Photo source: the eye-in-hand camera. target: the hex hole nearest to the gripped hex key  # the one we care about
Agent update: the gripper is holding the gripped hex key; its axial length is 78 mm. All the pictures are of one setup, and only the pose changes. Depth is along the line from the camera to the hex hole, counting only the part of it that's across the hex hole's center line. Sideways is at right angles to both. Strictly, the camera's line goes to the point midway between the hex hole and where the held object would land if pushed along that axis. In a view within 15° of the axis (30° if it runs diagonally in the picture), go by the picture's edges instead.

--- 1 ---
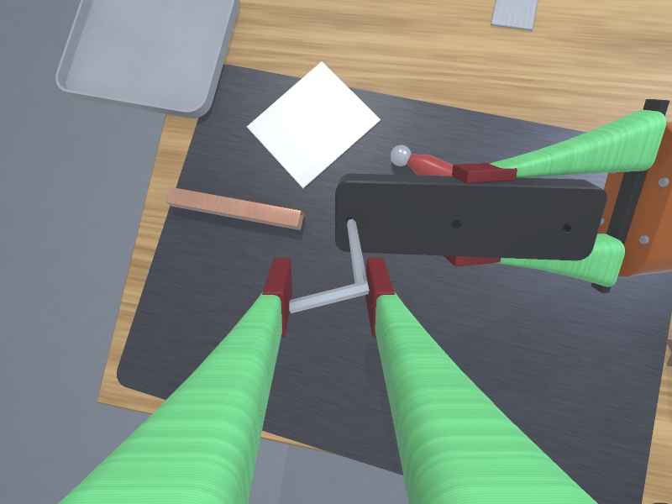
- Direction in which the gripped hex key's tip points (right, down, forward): [-0.02, -0.37, 0.93]

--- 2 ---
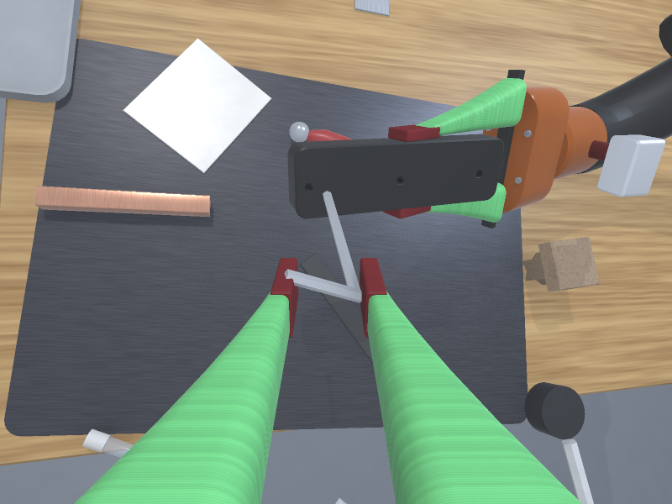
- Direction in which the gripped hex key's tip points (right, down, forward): [-0.15, -0.58, 0.80]

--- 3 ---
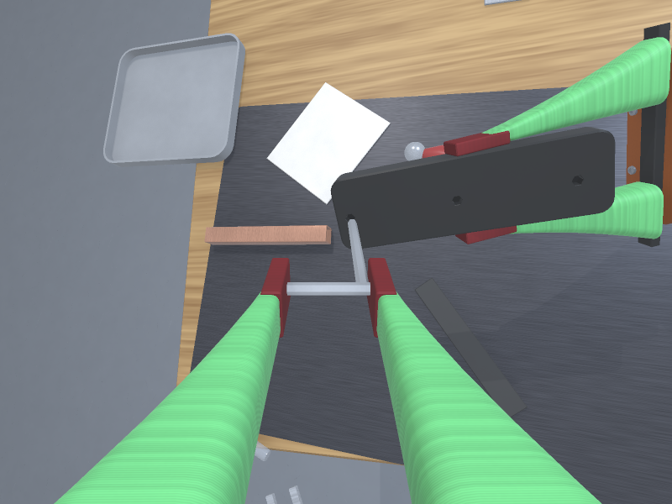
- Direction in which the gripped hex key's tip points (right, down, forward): [-0.02, -0.37, 0.93]

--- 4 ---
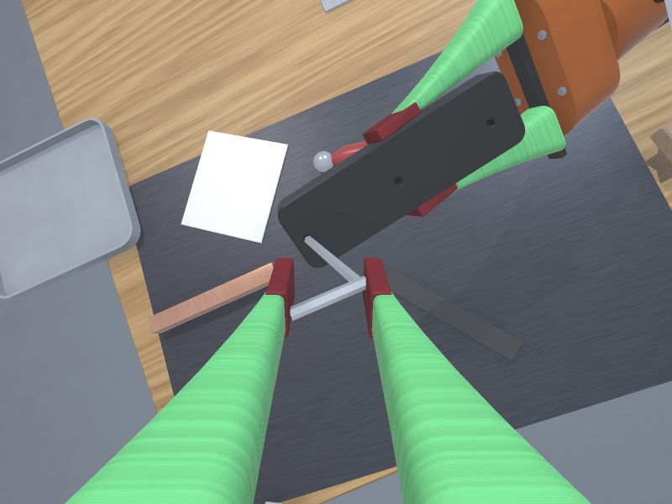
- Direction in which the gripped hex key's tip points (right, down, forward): [-0.30, -0.23, 0.92]

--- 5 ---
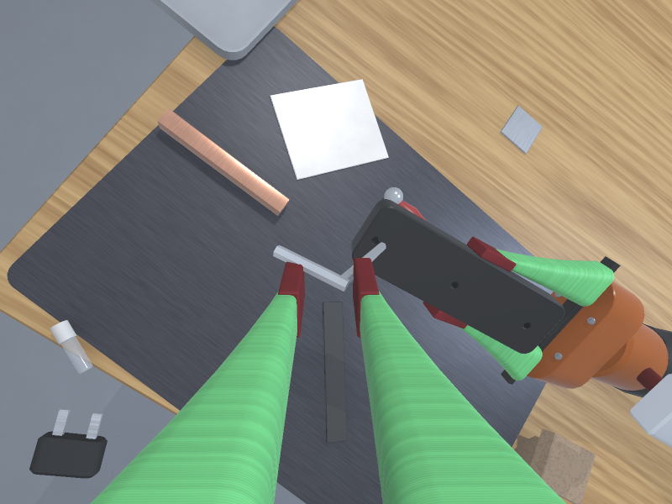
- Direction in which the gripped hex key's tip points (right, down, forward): [0.29, -0.18, 0.94]

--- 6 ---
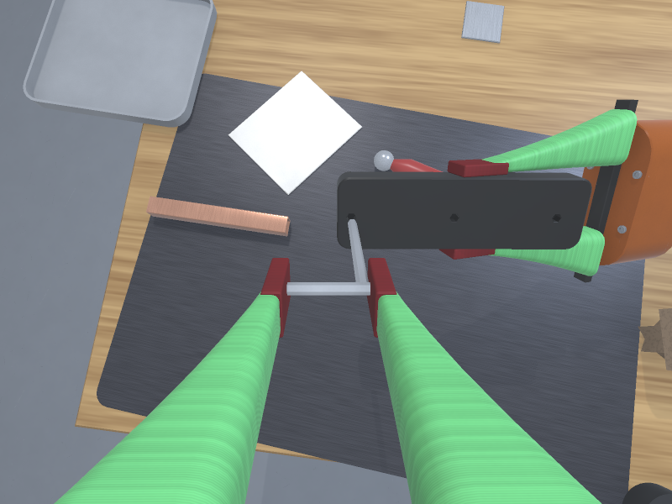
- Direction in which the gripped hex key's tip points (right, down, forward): [-0.02, -0.37, 0.93]
